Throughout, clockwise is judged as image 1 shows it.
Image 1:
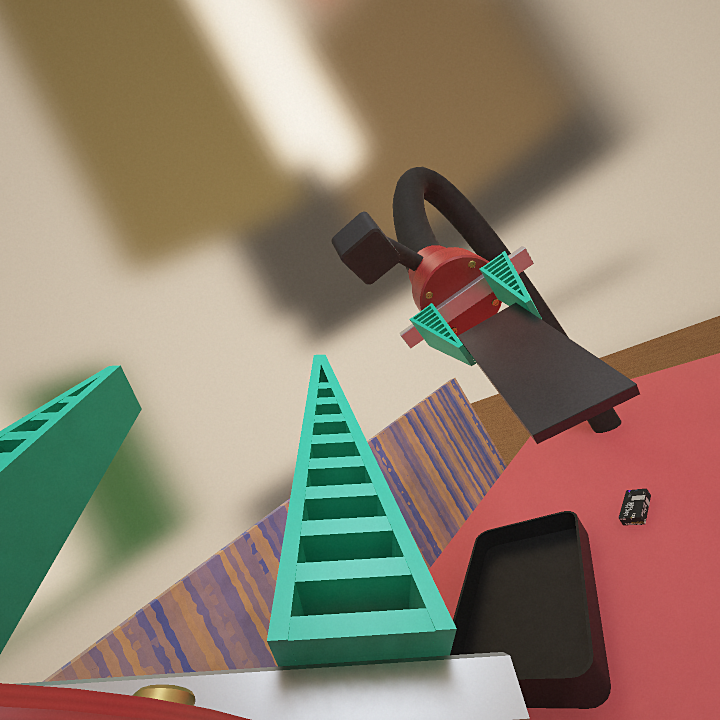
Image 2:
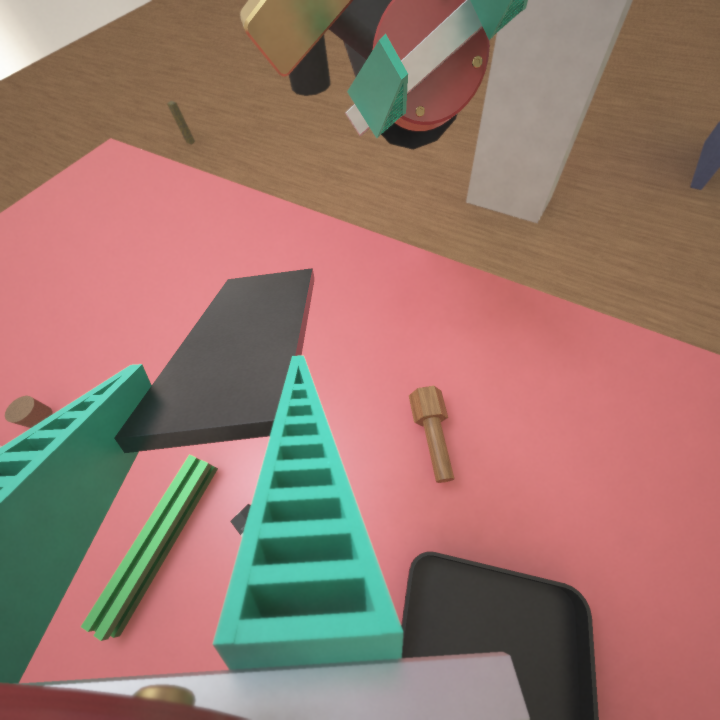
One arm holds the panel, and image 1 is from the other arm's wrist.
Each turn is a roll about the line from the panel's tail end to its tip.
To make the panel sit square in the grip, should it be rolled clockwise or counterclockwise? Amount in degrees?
counterclockwise, 5 deg
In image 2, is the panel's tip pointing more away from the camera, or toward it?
away
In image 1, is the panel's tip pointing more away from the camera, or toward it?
toward
